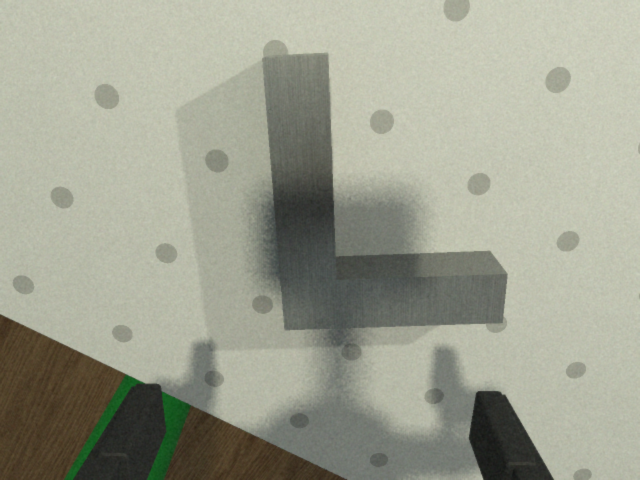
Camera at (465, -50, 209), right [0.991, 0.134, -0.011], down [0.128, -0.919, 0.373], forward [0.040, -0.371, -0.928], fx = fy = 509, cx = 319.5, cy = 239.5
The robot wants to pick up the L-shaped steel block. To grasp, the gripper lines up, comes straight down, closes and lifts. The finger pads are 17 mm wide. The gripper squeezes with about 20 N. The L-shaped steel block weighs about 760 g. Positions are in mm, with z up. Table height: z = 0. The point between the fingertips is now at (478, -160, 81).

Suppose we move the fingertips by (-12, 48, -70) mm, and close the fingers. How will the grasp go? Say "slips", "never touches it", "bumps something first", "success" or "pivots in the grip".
success

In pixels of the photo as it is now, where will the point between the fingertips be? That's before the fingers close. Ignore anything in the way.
(306, 196)

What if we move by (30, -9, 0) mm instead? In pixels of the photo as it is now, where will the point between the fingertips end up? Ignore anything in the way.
(404, 444)

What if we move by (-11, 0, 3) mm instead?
(282, 415)

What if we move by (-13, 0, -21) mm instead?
(280, 366)

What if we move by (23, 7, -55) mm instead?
(376, 312)

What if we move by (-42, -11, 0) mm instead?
(184, 424)
